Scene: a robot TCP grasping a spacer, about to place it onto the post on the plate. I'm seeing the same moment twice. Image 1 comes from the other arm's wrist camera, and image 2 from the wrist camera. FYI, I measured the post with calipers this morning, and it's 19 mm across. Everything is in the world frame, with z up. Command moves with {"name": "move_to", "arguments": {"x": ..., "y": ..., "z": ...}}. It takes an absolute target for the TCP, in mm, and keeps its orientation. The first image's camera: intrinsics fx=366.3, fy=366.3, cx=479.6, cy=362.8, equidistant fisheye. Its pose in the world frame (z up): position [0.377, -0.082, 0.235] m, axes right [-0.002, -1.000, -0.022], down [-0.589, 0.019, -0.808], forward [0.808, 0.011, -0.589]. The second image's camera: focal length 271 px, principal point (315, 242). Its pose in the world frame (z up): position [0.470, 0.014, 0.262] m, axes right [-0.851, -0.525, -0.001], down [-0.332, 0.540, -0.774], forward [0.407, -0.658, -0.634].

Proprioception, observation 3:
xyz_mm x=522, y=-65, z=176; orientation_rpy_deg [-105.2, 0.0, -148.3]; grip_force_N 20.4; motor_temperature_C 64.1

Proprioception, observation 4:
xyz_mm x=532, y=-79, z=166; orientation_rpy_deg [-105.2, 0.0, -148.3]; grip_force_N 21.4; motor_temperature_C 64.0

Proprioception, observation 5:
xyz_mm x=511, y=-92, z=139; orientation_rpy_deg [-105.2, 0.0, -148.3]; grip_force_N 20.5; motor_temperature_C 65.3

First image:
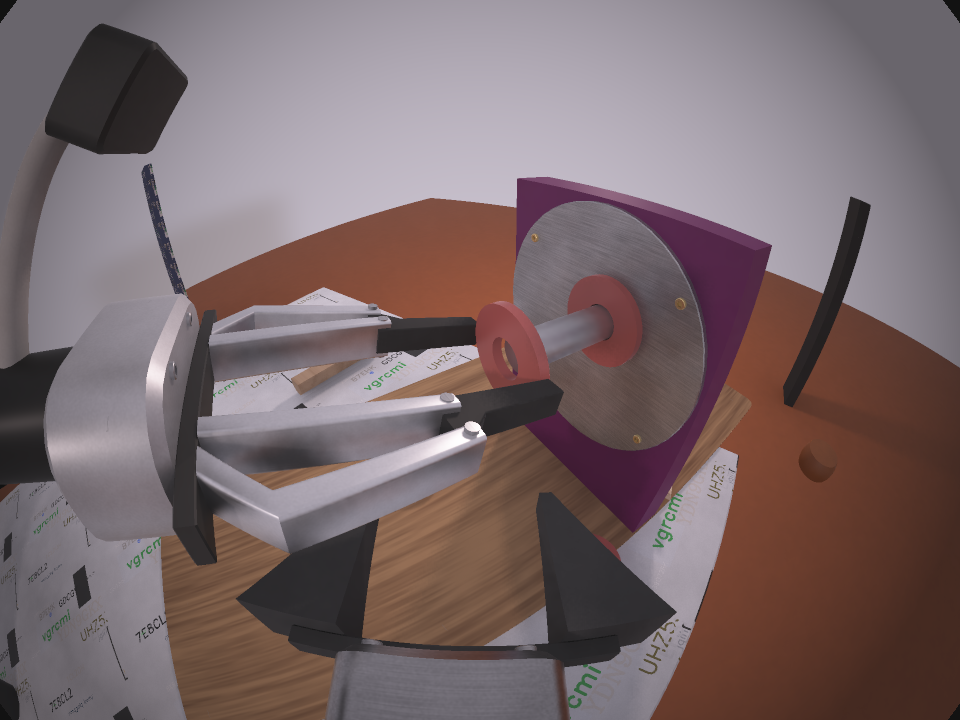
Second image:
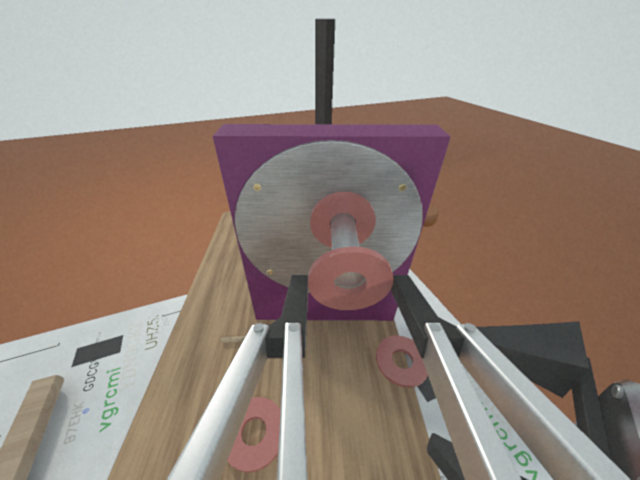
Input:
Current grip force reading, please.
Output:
20.5 N
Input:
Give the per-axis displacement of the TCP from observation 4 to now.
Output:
x=-21, y=-13, z=-27
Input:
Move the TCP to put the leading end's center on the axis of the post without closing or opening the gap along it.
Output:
{"name": "move_to", "arguments": {"x": 511, "y": -92, "z": 139}}
